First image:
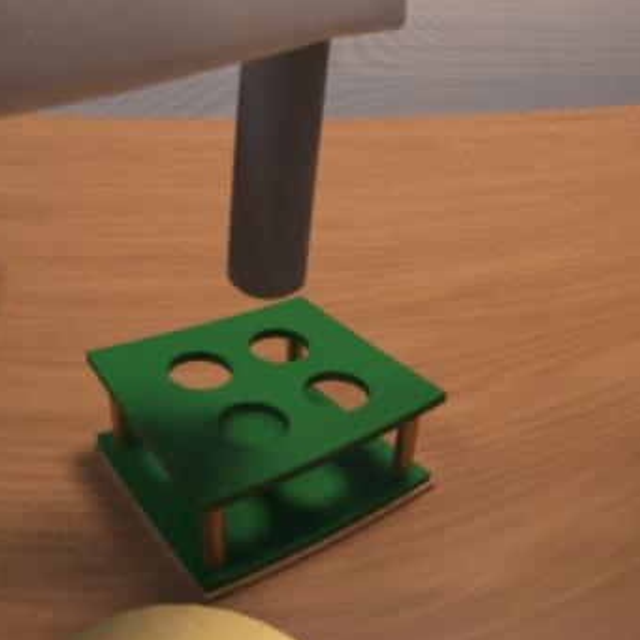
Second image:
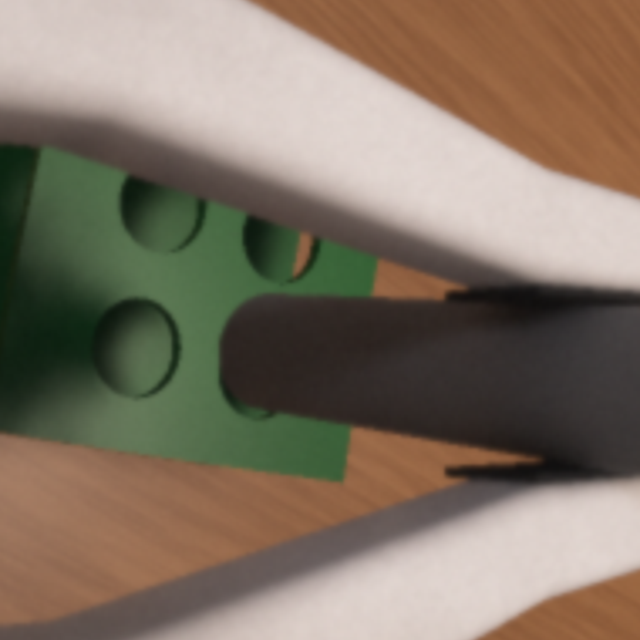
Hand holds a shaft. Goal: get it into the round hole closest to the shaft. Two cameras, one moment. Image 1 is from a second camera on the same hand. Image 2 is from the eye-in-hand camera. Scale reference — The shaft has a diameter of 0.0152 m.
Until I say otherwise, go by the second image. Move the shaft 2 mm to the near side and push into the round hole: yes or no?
No. Tilt the shaft's back end 2° toward the top of the picture, pivoting on its tip. Then make that move, and slide it straight in.
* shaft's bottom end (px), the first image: (265, 284)
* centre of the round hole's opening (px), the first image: (253, 423)
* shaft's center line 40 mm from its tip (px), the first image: (282, 87)
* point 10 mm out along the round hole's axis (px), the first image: (254, 388)
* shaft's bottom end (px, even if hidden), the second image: (261, 350)
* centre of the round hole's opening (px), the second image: (137, 347)
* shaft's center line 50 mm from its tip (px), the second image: (513, 377)
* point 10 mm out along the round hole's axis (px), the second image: (164, 348)
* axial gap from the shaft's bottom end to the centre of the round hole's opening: 35 mm
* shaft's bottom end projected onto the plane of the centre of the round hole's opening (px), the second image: (150, 347)
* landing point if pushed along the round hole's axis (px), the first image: (261, 419)
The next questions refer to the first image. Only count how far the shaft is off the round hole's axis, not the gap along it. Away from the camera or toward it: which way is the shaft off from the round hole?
away
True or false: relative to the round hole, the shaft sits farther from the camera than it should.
True
